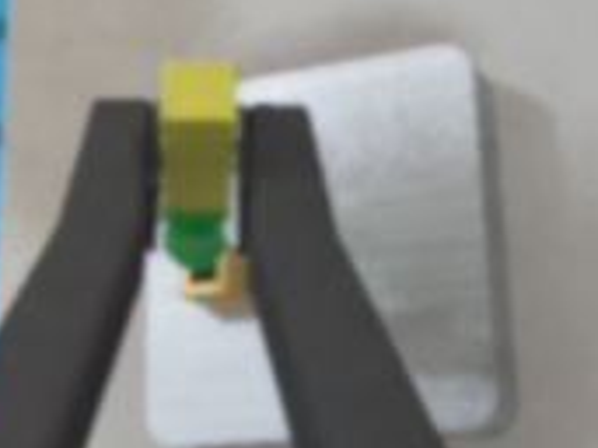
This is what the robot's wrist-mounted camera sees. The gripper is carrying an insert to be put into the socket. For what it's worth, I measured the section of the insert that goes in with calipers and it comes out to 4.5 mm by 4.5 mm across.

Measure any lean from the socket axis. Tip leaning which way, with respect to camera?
Away from the camera.

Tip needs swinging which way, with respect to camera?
Toward the camera.

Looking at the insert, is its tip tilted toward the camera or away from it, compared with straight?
away

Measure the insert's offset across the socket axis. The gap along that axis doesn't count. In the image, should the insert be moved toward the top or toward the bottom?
Bottom

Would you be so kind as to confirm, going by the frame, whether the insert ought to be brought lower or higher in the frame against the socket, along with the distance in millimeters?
Lower, 1.3 mm

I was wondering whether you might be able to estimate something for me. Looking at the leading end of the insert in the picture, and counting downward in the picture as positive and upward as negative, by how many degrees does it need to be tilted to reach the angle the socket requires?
-15.6°
